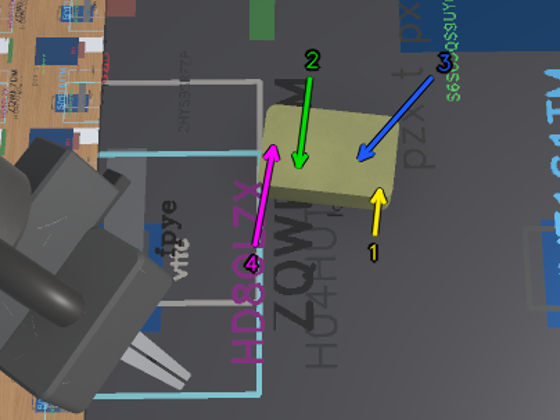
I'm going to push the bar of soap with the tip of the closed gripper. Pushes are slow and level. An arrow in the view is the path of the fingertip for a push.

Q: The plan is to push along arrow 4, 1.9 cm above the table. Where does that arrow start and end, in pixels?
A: From (255, 244) to (273, 147)

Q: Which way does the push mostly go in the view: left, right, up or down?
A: up

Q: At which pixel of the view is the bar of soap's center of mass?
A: (328, 157)

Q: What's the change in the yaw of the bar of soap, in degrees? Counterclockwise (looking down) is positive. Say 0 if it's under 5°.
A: -27
